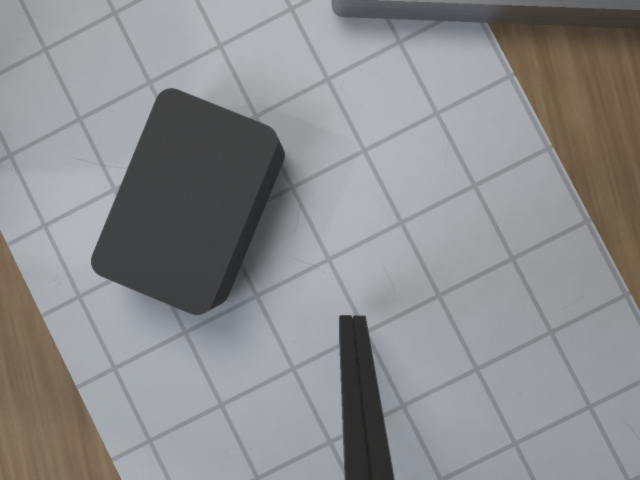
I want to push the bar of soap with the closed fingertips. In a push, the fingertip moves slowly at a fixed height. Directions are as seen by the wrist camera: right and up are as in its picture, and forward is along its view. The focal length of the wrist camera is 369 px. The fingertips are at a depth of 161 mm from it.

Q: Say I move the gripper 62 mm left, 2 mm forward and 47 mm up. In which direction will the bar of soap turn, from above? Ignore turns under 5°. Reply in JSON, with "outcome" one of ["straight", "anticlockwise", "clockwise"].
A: {"outcome": "straight"}
